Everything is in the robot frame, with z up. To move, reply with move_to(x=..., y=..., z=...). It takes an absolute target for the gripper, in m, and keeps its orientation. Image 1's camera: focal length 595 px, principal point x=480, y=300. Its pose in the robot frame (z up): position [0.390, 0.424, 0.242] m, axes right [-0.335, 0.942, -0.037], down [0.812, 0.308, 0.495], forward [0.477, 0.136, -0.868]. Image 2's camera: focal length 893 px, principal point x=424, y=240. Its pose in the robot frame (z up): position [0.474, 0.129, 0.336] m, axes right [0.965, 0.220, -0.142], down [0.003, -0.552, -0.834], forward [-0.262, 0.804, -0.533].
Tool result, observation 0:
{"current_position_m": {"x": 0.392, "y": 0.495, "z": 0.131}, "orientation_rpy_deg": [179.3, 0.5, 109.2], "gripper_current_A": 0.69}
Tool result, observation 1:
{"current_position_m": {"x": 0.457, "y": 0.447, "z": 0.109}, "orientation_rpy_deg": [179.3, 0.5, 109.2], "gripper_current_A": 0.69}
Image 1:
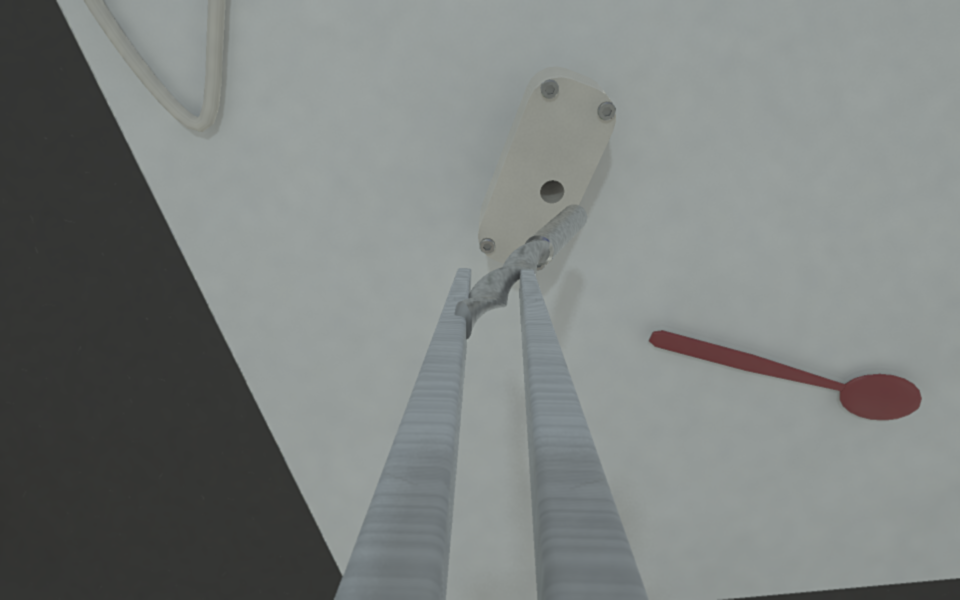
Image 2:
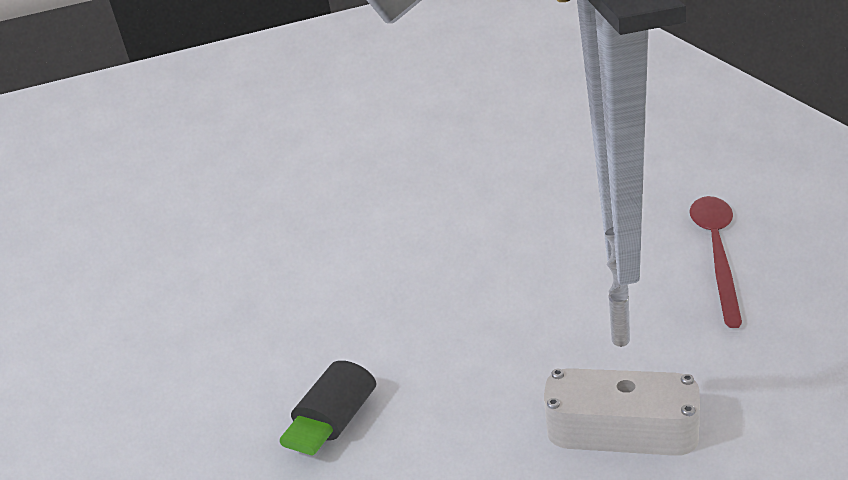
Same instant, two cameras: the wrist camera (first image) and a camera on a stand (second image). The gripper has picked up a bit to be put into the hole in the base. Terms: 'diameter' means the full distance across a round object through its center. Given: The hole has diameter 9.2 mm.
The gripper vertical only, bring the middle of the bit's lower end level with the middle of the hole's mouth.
move_to(x=0.457, y=0.447, z=0.084)
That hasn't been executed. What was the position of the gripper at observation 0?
{"x": 0.392, "y": 0.495, "z": 0.131}
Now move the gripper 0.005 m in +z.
move_to(x=0.457, y=0.447, z=0.114)
